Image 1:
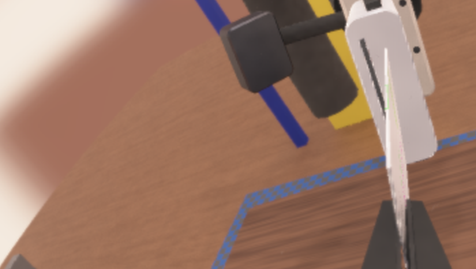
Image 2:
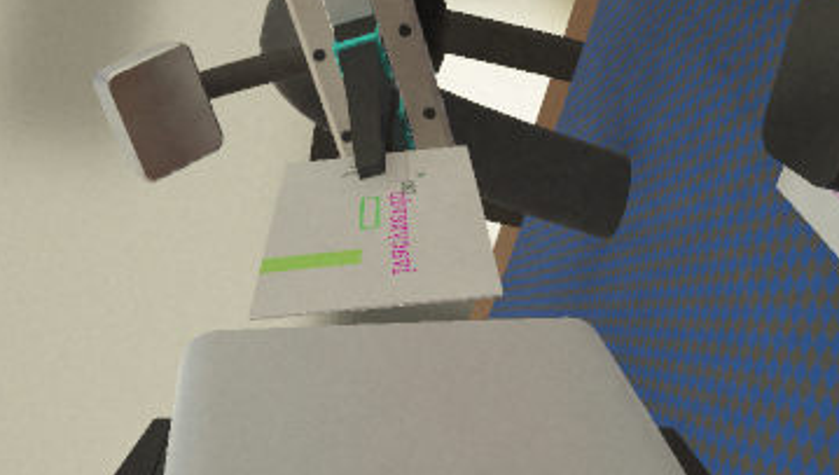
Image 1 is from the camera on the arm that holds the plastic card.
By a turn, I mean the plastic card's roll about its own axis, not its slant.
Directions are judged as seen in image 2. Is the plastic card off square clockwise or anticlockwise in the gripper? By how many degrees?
Clockwise, 10.5°
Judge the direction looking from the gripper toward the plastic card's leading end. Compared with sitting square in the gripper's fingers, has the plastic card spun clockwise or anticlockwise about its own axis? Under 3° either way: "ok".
Anticlockwise
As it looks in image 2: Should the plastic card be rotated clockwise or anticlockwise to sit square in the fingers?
Anticlockwise
